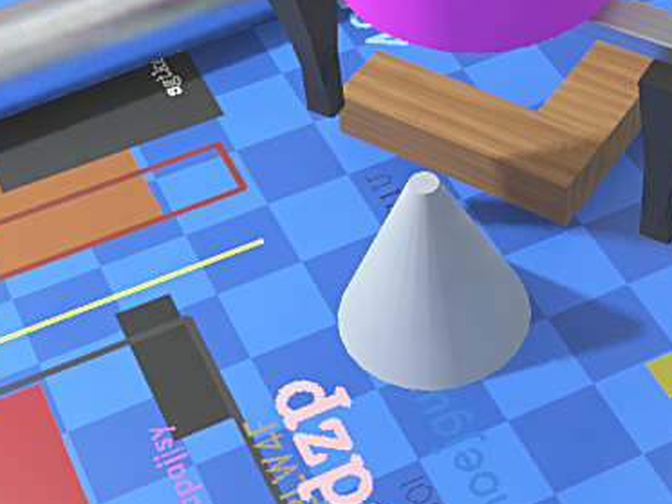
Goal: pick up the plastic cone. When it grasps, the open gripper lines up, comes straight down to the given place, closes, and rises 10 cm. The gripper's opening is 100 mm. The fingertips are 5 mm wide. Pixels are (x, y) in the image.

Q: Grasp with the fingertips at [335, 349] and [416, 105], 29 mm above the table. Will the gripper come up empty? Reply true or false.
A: true
